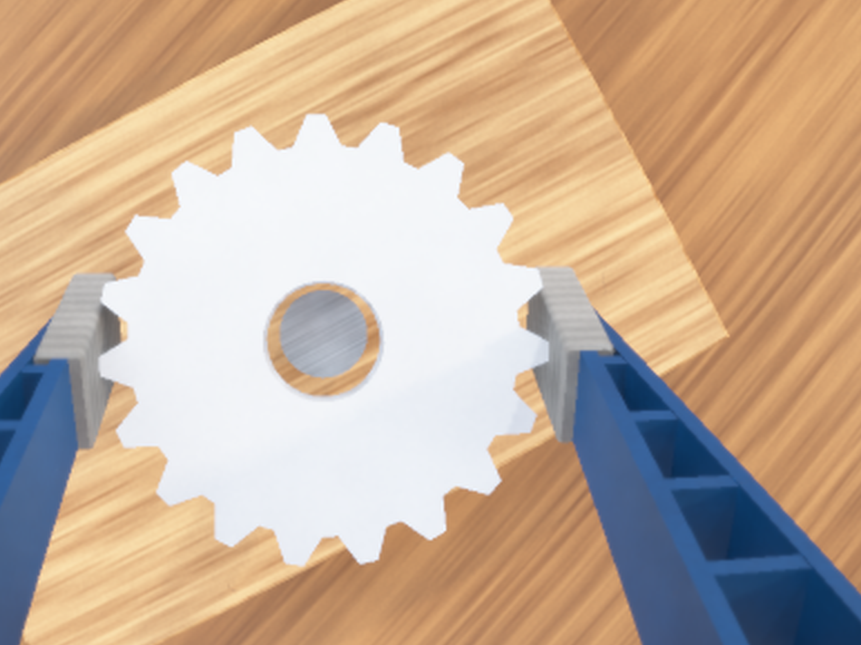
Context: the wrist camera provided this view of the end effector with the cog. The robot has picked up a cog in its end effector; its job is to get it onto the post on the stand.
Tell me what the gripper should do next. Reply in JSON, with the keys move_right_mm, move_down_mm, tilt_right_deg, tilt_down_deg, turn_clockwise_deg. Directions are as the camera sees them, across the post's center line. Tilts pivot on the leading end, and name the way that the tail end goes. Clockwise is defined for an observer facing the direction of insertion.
{"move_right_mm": 0.0, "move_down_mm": -0.8, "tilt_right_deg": 0, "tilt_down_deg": 0, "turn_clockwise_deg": 0}
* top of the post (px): (323, 333)
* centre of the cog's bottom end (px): (323, 340)
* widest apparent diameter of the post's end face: 88 px
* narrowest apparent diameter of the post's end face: 87 px
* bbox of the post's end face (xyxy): [279, 290, 367, 377]
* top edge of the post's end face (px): (323, 290)
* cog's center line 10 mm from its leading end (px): (323, 341)
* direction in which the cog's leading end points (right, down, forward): [-0.03, 0.04, 1.00]
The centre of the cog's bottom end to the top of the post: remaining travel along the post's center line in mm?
Can't tell exactly when looking along the axis: roughly 0 to 12 mm. A side view would settle it.
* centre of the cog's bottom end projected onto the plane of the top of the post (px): (323, 339)
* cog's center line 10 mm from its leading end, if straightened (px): (323, 341)
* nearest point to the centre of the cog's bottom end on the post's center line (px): (323, 334)
